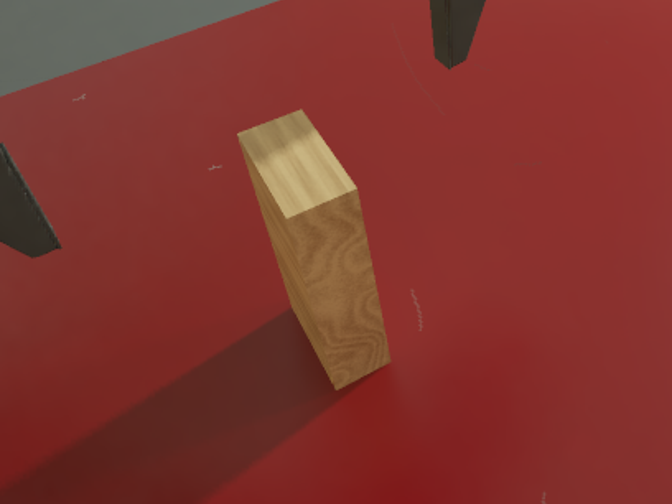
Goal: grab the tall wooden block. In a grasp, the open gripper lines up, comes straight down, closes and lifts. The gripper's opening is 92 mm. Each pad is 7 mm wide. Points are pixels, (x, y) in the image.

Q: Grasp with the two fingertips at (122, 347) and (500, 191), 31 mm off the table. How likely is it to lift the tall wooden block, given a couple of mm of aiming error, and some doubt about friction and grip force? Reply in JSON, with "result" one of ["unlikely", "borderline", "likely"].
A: {"result": "likely"}
